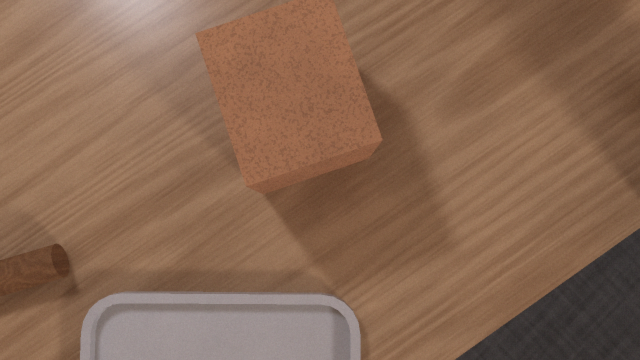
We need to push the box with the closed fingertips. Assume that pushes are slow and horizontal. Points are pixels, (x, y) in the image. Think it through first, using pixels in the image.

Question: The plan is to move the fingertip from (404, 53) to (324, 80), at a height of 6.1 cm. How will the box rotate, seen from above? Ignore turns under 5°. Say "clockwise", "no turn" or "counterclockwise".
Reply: Center of mass: (292, 103)
Looking along the push, its line passes 0.2 cm right of the center of mass.
That leaves almost no lever to turn it.
Answer: no turn
